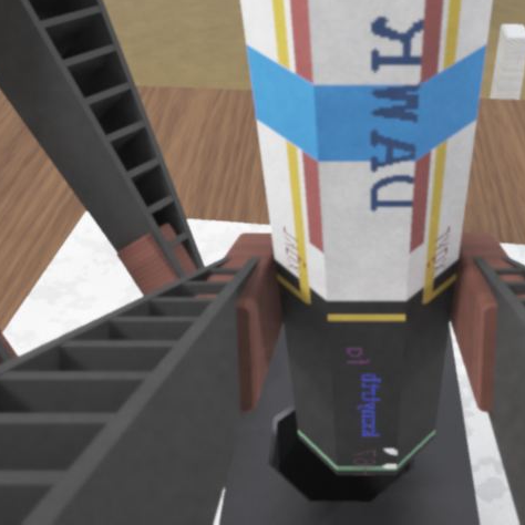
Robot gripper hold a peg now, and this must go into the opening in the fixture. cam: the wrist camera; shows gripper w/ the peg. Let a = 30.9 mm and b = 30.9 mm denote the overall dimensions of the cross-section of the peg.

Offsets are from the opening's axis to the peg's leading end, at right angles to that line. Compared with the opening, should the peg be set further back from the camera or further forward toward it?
Further back
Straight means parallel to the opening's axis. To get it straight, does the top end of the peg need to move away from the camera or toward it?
Away
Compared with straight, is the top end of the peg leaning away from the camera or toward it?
Toward
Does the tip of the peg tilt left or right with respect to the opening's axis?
right
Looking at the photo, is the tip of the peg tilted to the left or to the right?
To the right.
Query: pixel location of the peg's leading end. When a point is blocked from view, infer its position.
x=366, y=413
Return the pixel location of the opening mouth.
x=342, y=441
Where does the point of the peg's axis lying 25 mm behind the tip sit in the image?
x=366, y=350
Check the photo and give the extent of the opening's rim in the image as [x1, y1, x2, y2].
[273, 391, 409, 498]
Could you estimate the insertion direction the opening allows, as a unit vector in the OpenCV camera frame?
[-0.05, 0.80, 0.59]
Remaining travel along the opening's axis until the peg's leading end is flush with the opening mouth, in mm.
15 mm
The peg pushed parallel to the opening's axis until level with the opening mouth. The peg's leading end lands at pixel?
x=363, y=454
